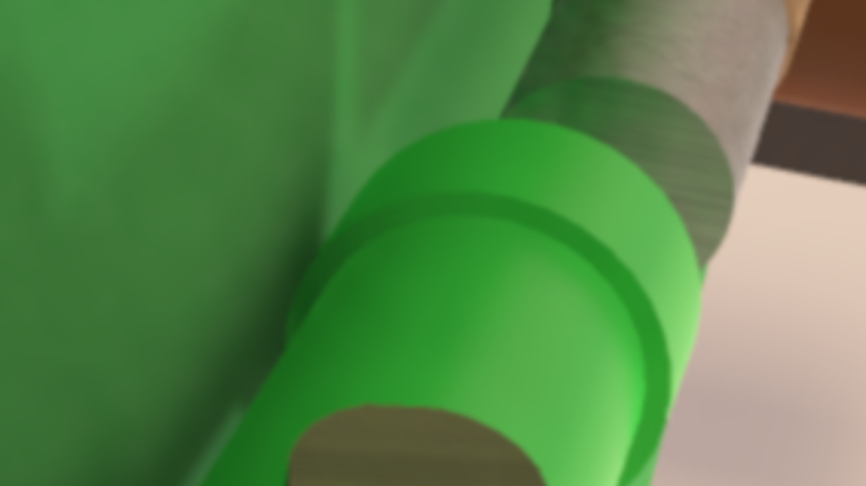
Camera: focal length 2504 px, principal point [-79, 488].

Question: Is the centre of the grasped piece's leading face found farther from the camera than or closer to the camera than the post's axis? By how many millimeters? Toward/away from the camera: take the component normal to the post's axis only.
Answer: farther, 1 mm

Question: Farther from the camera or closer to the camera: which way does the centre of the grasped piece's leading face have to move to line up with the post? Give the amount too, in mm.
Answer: closer, 1 mm

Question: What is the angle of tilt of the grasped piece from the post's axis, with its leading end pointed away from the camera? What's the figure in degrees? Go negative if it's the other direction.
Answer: +5

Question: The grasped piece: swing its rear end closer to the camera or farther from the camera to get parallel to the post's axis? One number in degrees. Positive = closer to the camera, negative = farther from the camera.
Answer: -5
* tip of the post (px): [603, 191]
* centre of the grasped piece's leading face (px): [512, 288]
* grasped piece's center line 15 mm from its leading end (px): [459, 396]
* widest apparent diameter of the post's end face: 258 px
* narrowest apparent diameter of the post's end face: 223 px
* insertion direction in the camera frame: [0.39, -0.54, 0.74]
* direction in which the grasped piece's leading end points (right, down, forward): [0.39, -0.47, 0.79]
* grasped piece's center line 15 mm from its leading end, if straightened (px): [457, 415]
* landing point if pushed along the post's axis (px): [558, 184]
